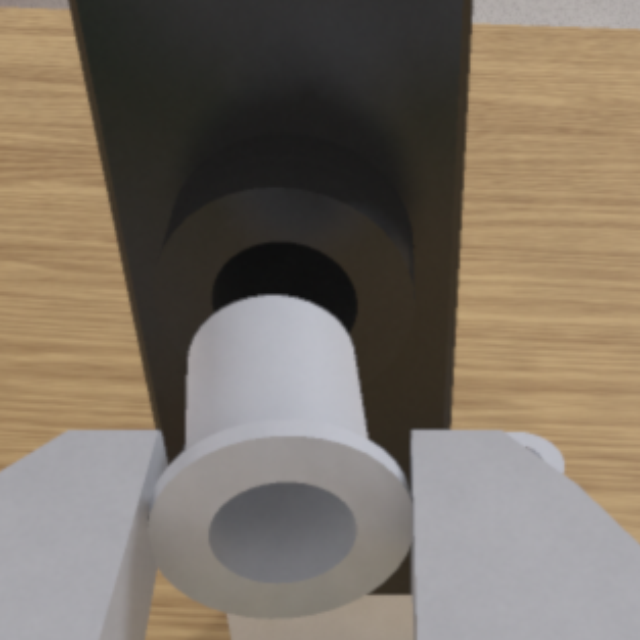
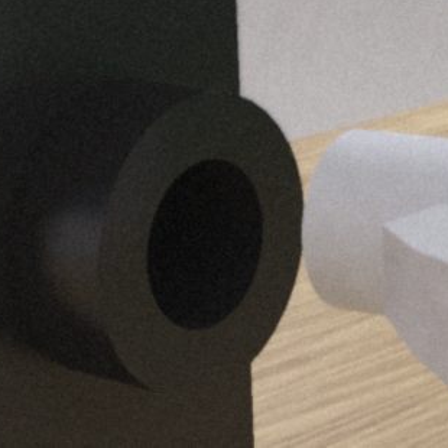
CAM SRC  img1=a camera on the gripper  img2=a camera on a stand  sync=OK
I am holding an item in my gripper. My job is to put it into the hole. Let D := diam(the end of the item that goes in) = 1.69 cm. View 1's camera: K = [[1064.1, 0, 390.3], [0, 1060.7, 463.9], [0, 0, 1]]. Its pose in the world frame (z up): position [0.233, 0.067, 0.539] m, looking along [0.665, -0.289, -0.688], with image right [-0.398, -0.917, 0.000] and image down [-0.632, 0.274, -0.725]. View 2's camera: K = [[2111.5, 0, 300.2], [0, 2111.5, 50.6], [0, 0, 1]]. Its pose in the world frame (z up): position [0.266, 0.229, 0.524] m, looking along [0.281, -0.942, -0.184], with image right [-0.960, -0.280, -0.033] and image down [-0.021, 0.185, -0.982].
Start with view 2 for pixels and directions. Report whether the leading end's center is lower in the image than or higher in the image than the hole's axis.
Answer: Higher
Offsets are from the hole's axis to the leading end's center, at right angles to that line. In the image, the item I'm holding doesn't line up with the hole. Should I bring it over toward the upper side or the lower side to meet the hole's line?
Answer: lower
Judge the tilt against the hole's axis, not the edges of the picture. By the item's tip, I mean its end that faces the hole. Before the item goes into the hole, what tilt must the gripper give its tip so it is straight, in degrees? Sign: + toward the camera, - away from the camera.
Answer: -6°
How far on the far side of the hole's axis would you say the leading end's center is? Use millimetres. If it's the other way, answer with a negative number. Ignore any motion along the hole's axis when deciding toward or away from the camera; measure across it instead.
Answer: -1.4
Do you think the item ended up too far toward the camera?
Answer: Yes
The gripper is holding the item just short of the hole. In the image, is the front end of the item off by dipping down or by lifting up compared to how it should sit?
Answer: down
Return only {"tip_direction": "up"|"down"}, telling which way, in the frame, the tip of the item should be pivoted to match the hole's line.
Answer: {"tip_direction": "up"}
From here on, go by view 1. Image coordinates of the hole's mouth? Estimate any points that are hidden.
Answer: (285, 304)
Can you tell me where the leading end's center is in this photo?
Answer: (272, 365)
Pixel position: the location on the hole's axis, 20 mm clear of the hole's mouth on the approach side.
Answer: (271, 415)
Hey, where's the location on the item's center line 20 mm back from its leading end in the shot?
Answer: (281, 503)
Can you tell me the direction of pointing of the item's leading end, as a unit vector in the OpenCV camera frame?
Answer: [-0.12, -0.68, 0.72]
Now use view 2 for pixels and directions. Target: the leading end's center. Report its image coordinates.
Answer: (350, 218)
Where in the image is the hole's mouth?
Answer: (206, 244)
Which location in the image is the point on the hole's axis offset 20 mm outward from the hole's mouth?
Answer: (365, 276)
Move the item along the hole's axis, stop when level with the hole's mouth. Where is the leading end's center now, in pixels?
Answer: (207, 192)
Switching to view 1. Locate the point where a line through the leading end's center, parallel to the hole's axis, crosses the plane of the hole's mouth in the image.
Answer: (285, 266)
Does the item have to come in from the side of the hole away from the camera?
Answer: No
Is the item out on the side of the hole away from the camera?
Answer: No
